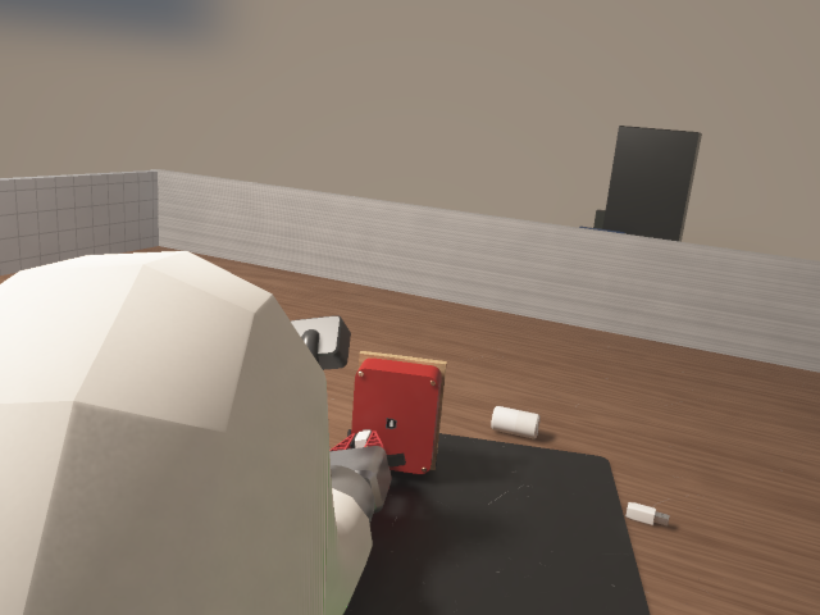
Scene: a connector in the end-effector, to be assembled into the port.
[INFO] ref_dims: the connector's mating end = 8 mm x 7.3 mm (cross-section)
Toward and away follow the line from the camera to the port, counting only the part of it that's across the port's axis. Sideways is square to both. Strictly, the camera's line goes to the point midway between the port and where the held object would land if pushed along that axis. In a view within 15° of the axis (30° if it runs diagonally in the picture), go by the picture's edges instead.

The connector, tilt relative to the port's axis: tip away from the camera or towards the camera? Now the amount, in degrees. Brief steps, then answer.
Tip at (367, 433)
30 mm back along its center line: (362, 443)
If it were straight, that would be at (361, 447)
The difference has a component of 4.5 px towards the camera
At about 1.02 px/mm, that's 4.5 / 1.02 = 4.4 mm
Its tail end leans asin(4.4 / 30) = 8° that way, so its tip points away from the camera
Answer: 8° away
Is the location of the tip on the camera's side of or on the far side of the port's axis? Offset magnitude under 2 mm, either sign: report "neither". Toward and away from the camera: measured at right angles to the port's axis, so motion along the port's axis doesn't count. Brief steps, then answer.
Tip at (367, 433), port at (391, 423)
Gap along the axis ≈ 5.8 mm
Pushed straight in, it lands at (369, 430)
Its miss has a component of 15.0 px away from the camera
Scale that way ≈ 0.98 px/mm
Offset = 15.0 / 0.98 = 15.3 mm
Answer: Far side
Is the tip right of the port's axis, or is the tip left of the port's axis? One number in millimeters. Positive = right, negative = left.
-16.7
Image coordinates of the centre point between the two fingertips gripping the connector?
(365, 437)
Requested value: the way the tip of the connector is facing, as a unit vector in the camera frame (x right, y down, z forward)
[0.09, -0.12, 0.99]
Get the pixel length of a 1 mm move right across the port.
1.1
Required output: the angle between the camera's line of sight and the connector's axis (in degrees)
19
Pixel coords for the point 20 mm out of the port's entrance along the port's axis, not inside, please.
(387, 433)
